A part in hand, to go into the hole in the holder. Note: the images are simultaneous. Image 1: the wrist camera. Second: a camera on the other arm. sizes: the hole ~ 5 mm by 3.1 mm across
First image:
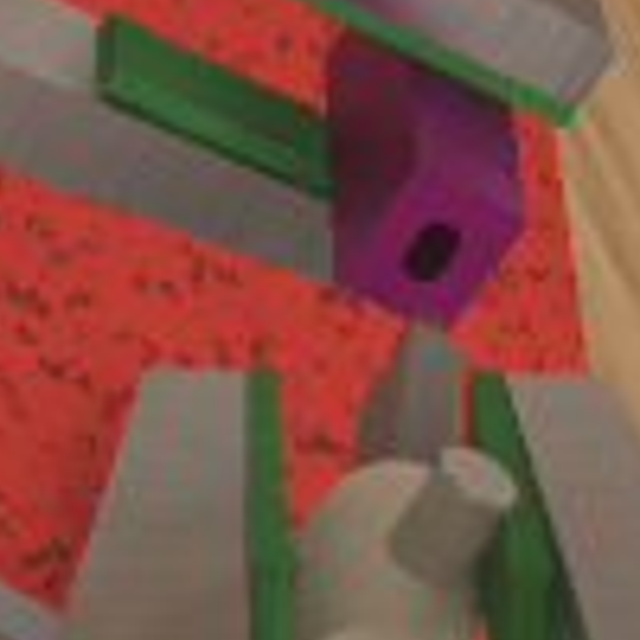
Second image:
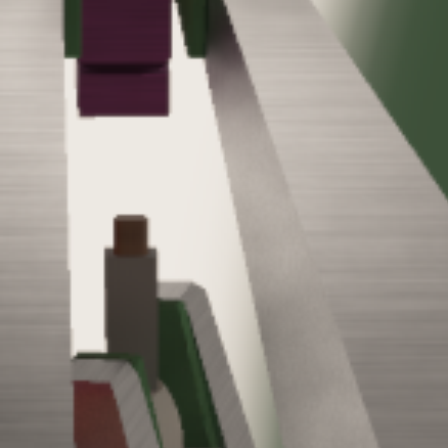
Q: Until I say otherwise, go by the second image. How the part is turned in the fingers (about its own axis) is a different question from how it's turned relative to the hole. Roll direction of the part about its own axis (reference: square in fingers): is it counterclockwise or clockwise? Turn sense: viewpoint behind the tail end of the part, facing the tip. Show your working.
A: Across its tip, its midline runs from (113, 218) to (148, 217)
Square in the fingers, that would run from (115, 215) to (146, 220)
So it's rolled about 27° clockwise
=> clockwise
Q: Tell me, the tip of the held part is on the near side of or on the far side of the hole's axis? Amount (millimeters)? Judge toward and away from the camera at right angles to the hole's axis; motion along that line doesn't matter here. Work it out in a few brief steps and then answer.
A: The second image: tip at (131, 217), hole at (121, 101)
The first image: tip at (418, 338), hole at (431, 252)
Let g be the gap along the axis, d the offset away from the second image's camera, and s the offset to the right in the second image
s ≈ 1.5 mm
In the second image it looks 14.6 mm out along the axis: 0.91 g - 0.42 d = 14.6
In the first image it looks -1.4 mm across the axis (right is positive): 0.84 d + 0.54 s = -1.4
Solving: g = 14.8 mm, d = -2.6 mm
=> near side, 2.6 mm
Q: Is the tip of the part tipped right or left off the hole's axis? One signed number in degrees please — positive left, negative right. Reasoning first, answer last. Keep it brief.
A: Tip at (131, 217)
10 mm back along its center line: (131, 292)
If it were straight, that would be at (129, 287)
The difference has a component of 1.7 px right
At about 7.85 px/mm, that's 1.7 / 7.85 = 0.2 mm
Its tail end leans asin(0.2 / 10) = 1° that way, so its tip points left
=> +1
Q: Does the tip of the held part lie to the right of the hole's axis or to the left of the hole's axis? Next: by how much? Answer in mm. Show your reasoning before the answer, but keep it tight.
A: Tip at (131, 217), hole at (121, 101)
Gap along the axis ≈ 14.8 mm
Pushed straight in, it lands at (133, 110)
Its miss has a component of 11.8 px right
Scale that way ≈ 8.1 px/mm
Offset = 11.8 / 8.1 = 1.5 mm
=> right, 1.5 mm
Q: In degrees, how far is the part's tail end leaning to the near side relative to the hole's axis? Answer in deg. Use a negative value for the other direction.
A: +8
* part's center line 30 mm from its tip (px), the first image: (379, 588)
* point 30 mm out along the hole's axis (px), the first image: (456, 506)
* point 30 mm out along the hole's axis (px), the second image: (118, 310)
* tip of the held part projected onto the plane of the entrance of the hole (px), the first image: (408, 222)
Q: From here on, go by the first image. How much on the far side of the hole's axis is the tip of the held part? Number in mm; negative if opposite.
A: -2.6
